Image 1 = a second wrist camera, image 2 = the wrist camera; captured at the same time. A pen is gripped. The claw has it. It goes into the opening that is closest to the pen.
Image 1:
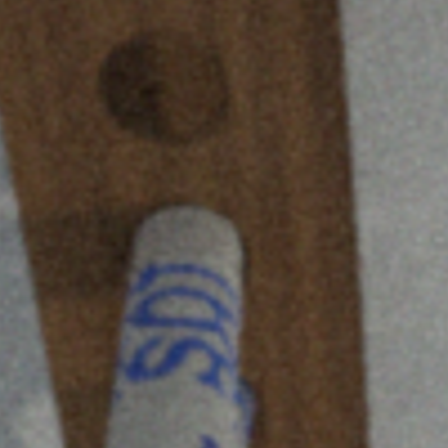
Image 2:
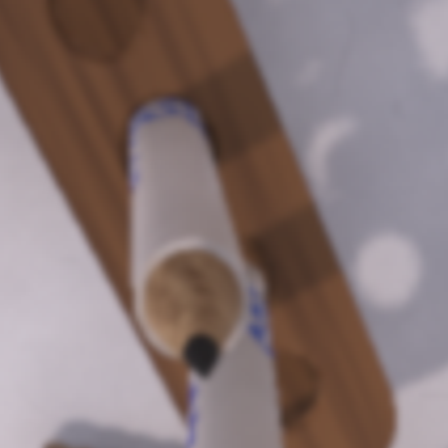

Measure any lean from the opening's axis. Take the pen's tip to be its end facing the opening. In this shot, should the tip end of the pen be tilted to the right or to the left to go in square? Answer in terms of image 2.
It should be tilted to the left.

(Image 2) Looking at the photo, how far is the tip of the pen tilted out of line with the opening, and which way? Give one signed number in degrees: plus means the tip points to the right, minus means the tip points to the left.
4°

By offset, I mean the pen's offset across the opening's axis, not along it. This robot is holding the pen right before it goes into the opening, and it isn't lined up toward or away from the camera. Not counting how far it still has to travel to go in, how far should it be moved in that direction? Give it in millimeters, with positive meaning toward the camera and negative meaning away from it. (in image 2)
+2.0 mm

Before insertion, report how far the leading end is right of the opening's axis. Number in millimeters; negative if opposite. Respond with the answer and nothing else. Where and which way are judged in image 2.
-0.6

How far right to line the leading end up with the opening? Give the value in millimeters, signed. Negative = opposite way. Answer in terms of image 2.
0.6

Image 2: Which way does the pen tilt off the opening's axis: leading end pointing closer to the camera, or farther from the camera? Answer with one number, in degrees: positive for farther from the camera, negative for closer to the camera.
0

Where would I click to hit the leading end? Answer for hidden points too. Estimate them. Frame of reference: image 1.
(188, 247)

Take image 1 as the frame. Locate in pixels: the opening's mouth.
(181, 262)

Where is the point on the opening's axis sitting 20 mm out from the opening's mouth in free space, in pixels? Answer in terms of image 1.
(159, 354)

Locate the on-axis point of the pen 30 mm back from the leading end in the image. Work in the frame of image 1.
(175, 393)

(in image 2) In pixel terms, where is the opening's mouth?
(229, 278)

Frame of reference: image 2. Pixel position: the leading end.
(229, 293)

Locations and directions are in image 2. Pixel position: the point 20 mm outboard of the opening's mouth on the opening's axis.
(239, 316)

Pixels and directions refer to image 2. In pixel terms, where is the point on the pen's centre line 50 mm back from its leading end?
(233, 417)

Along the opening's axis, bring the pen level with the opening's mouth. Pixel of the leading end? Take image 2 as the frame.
(229, 292)

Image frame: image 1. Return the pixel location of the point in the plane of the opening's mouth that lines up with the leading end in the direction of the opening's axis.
(188, 246)
